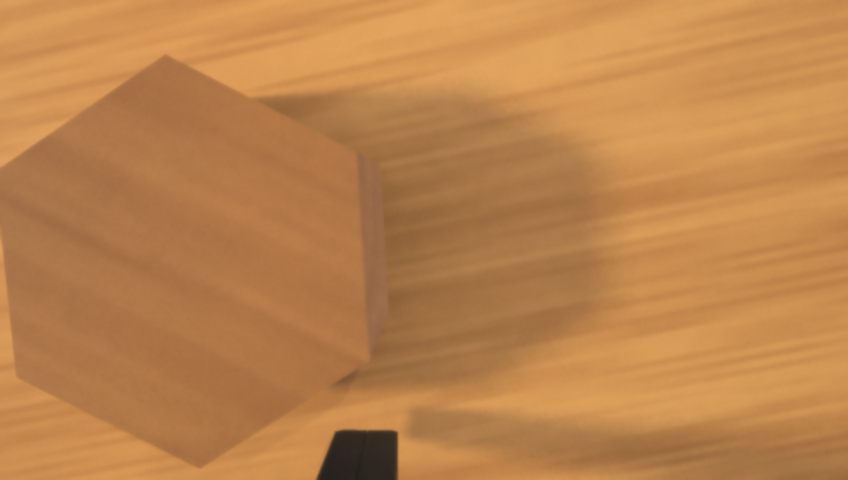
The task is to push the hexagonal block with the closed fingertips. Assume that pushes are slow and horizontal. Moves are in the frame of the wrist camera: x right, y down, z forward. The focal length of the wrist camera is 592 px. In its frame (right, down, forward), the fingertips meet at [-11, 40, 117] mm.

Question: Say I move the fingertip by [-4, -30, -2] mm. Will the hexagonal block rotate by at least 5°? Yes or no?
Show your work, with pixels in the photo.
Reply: The push goes from [367, 442] to [347, 290].
In the photo, it goes mostly up.
The center of mass is at [227, 254]. Projected to the push's height, it's at [242, 250].
The push's line passes right of the center of mass.
Pushing up, right of the center of mass, turns it counterclockwise.
Answer: Yes

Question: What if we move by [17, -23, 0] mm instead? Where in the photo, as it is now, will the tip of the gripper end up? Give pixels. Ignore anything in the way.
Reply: [455, 325]

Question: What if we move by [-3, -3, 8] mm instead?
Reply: [355, 417]
